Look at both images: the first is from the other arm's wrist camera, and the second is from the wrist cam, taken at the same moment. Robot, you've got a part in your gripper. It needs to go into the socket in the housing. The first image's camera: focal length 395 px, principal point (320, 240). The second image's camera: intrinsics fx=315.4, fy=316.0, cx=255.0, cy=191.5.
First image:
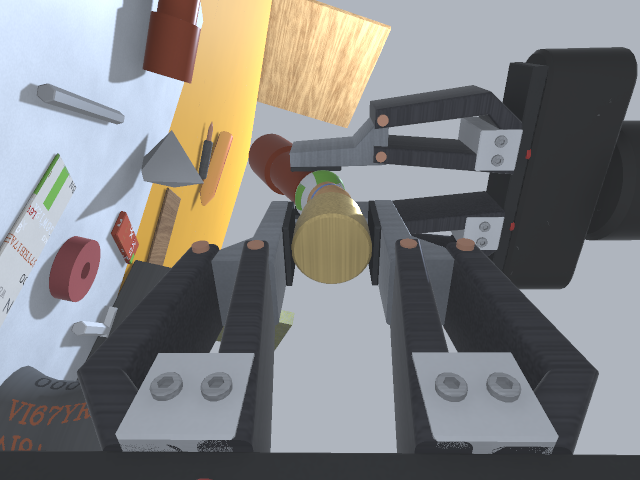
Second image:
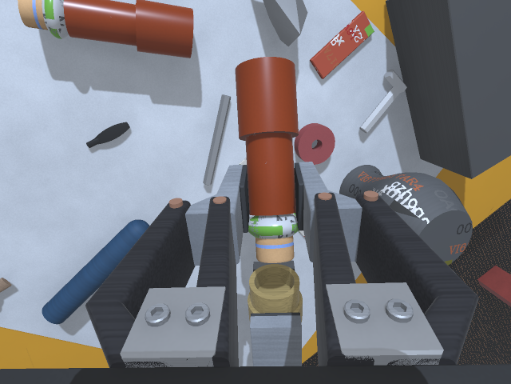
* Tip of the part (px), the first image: (335, 208)
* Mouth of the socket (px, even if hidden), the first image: (331, 221)
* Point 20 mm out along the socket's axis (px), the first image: (331, 201)
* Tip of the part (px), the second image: (275, 258)
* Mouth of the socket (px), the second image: (274, 280)
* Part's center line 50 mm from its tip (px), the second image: (269, 146)
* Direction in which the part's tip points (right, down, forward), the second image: [0.06, 1.00, 0.01]
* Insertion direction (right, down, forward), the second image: [0.06, 0.89, 0.45]
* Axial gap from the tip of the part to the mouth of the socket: 14.3 mm
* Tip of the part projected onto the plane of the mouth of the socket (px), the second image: (276, 283)
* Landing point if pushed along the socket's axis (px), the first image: (336, 223)

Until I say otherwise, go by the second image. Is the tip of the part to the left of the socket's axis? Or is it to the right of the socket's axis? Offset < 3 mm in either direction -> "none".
none

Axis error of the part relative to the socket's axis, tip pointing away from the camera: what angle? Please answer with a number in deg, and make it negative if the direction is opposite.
-26.2

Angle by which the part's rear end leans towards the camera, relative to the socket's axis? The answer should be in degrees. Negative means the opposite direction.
-26.2

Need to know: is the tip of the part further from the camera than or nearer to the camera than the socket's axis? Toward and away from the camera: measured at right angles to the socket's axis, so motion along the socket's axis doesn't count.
Nearer

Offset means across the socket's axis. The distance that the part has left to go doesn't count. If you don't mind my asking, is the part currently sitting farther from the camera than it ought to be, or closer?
closer

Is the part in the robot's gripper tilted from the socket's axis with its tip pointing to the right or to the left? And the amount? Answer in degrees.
Right, 1.0°
